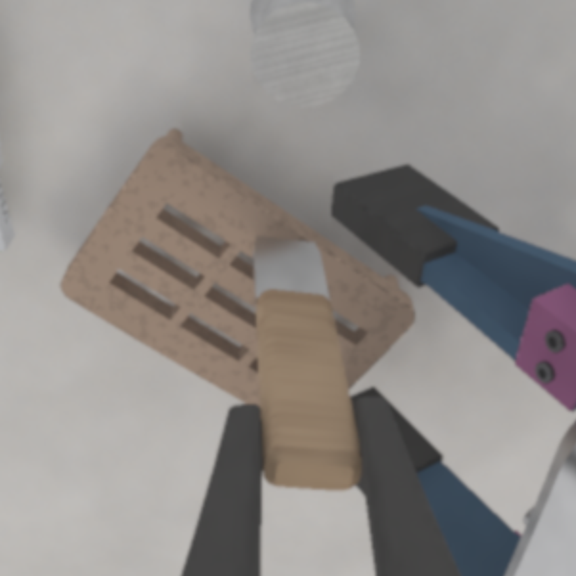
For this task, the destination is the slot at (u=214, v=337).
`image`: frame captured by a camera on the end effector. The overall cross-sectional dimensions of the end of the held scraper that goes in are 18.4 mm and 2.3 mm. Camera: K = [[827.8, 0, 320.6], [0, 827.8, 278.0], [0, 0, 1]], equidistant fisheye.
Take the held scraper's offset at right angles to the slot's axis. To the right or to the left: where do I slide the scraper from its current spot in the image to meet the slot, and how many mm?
To the left, 18 mm

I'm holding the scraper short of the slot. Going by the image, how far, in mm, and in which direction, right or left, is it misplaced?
18 mm, right

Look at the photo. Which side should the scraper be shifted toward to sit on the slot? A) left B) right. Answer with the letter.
A

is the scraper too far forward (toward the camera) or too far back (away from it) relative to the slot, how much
too far forward, 36 mm

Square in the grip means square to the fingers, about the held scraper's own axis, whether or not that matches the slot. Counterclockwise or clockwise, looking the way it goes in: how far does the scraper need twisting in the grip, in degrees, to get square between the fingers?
counterclockwise, 11.9 degrees

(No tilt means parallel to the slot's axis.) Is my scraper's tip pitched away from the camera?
Yes.

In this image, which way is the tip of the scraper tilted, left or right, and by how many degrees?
Left, 2.9 degrees

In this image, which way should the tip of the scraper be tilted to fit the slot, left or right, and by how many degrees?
Right, 2.9 degrees

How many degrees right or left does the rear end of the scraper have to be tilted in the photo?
2.9° left.

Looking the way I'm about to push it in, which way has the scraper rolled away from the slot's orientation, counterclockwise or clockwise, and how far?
Counterclockwise, 28.0°.

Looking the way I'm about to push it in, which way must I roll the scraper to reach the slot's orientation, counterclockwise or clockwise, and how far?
Clockwise, 28.0°.
